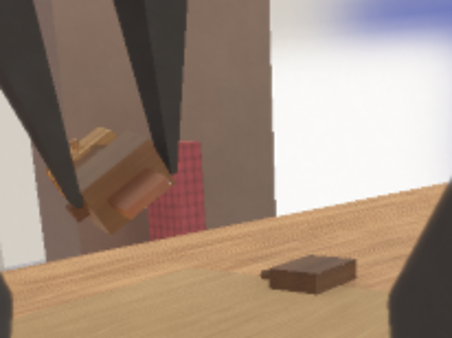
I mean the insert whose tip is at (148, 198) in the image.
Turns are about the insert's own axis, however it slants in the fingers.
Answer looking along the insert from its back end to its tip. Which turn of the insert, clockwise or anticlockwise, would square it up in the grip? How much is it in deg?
anticlockwise, 19 deg
